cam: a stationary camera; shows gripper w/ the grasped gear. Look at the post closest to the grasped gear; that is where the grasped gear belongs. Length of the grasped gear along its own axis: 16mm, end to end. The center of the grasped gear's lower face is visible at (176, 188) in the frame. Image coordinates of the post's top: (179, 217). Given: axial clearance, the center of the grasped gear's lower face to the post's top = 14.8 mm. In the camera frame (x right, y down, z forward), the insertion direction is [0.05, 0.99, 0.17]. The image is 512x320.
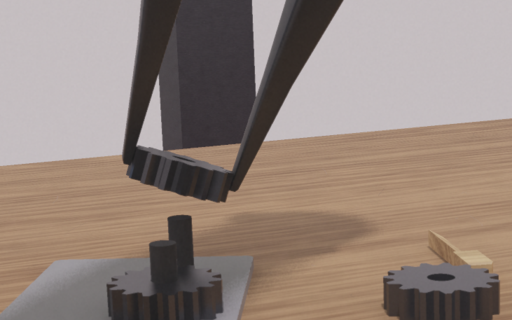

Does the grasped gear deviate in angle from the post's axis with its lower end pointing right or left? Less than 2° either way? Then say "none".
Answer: Left

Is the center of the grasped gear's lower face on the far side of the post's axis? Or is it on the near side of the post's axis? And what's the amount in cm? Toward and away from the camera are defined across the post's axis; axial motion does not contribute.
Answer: Unclear from this view: probably between 0.5 cm to the near side and 0.7 cm to the far side. I'd look again from closer, or from another side.

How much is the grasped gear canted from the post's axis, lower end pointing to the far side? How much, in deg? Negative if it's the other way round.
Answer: -4
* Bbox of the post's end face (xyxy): [167, 214, 191, 219]
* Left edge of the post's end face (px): (167, 217)
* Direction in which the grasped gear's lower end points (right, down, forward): [-0.27, 0.96, 0.08]
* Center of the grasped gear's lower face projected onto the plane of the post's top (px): (177, 215)
